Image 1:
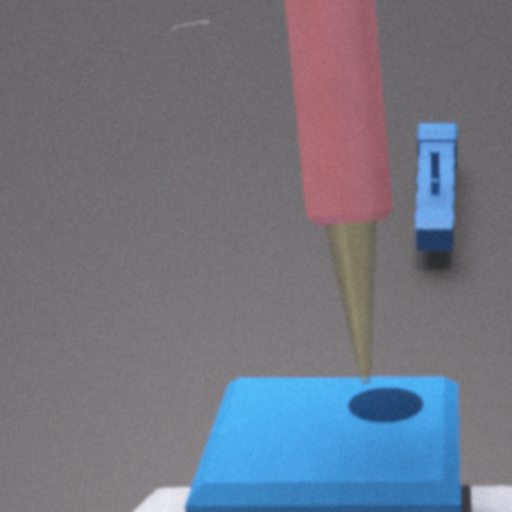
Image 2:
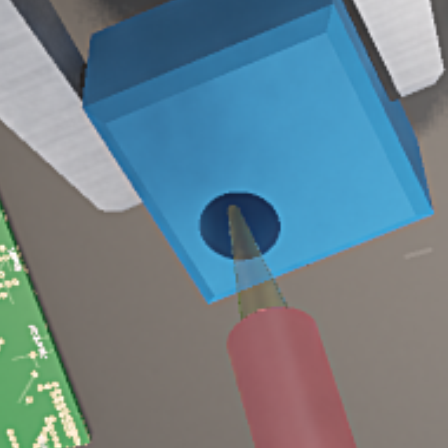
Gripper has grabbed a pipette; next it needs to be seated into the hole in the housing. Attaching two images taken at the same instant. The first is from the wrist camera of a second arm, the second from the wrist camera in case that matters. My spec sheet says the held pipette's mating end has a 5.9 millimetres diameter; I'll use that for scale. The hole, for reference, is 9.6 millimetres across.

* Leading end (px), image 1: [365, 382]
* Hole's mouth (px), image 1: [385, 404]
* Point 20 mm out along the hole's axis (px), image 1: [380, 254]
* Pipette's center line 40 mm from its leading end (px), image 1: [332, 27]
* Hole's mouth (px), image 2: [240, 226]
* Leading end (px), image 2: [232, 208]
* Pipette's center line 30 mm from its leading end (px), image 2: [294, 411]
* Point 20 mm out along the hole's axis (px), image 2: [243, 323]
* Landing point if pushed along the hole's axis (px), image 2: [231, 181]
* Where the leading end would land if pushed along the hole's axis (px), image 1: [367, 427]

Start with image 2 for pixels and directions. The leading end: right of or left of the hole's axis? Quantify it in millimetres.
Left, 1 mm

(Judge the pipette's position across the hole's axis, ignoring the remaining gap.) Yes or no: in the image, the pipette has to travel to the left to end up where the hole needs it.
No

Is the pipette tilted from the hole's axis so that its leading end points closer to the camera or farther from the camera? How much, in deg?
Closer, 14 degrees

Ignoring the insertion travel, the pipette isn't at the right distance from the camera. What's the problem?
It's too close to the camera.

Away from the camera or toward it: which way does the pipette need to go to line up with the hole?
away

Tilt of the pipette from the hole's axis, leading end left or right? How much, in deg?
Left, 11 degrees

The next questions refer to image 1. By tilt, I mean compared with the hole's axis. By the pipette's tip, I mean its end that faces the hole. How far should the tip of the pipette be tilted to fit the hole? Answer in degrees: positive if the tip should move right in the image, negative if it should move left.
-3°

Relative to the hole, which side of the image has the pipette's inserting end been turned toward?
Right
